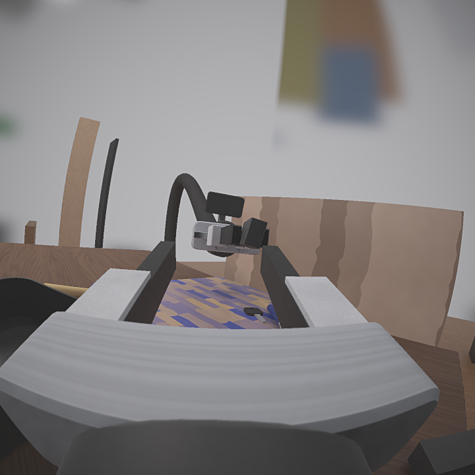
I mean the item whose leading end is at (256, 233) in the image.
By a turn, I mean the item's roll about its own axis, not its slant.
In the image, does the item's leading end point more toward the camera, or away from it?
toward
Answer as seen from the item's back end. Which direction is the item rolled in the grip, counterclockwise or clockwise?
counterclockwise
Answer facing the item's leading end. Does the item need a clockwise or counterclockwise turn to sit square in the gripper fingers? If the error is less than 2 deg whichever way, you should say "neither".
counterclockwise
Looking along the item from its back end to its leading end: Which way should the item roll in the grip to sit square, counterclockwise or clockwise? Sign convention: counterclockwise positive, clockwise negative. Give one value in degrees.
-12.0
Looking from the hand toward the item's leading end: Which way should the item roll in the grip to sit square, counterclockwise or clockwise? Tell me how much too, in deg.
12.0 deg clockwise
